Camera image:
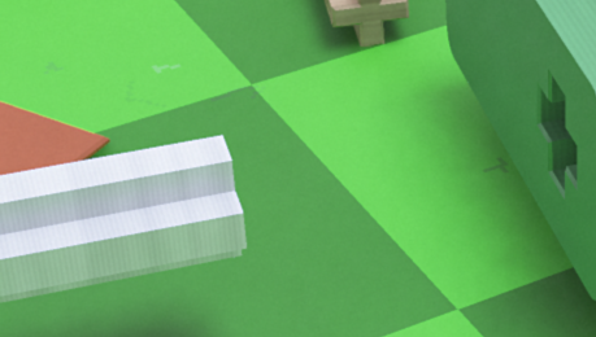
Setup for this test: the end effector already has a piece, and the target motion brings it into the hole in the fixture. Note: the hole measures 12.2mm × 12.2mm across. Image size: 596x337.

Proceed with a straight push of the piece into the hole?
Yes. It's lined up and straight, so push it straight in.
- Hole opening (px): [556, 135]
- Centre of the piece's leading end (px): [232, 196]
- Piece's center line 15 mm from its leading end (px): [80, 224]
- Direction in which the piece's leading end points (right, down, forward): [0.95, -0.20, 0.25]
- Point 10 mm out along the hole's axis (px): [463, 152]
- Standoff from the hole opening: 34.0 mm
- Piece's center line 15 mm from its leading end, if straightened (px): [80, 224]
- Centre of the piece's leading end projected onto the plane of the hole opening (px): [556, 134]
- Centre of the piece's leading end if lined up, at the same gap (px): [232, 196]
